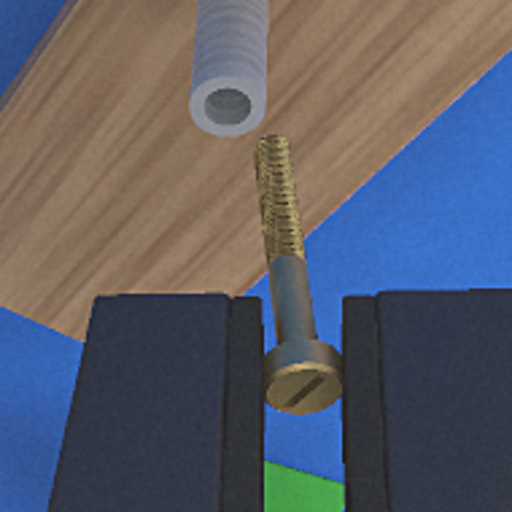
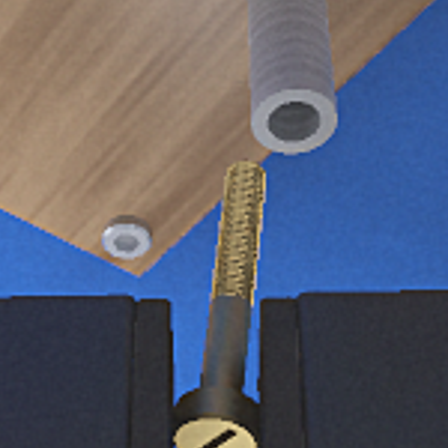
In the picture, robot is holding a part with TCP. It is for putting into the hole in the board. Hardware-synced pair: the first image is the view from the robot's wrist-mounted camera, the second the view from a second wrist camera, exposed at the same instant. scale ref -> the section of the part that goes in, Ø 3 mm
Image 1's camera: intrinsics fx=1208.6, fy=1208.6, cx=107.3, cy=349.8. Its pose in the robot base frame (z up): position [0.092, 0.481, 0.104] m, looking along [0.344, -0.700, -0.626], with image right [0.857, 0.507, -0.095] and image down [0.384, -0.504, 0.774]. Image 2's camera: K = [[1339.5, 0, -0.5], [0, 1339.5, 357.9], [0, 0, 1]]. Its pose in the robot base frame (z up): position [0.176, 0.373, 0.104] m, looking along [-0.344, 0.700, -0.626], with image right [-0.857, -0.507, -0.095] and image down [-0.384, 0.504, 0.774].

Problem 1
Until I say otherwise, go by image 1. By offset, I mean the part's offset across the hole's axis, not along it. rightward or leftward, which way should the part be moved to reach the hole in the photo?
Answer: leftward
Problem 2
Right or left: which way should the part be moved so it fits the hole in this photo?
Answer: left
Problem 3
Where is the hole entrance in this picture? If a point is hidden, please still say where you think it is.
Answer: [227, 107]
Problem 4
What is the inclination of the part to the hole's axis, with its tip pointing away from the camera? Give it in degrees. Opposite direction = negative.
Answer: 0
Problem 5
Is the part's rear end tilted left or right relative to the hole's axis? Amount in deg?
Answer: Right, 6°
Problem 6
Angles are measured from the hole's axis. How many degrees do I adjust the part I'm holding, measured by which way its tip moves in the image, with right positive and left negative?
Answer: 6°
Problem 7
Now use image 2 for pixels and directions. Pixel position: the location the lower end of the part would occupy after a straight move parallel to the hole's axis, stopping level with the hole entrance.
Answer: [245, 125]
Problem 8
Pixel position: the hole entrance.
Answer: [294, 122]
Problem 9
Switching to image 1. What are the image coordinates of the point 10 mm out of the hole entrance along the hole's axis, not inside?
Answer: [223, 188]
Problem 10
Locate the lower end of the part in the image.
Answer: [271, 147]
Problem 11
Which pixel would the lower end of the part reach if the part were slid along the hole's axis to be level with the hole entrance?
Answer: [271, 104]
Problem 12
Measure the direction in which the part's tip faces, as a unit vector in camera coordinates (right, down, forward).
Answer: [0.00, -0.77, 0.64]
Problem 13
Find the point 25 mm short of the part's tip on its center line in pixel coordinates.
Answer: [304, 391]
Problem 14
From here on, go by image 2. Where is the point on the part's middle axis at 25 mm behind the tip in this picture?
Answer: [215, 442]
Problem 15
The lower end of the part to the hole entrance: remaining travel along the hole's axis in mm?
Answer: 5.5 mm
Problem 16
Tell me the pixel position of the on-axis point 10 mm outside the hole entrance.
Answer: [300, 213]
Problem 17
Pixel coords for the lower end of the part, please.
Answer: [246, 173]
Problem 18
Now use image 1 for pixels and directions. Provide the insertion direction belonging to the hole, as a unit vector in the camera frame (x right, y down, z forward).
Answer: [0.09, -0.77, 0.63]
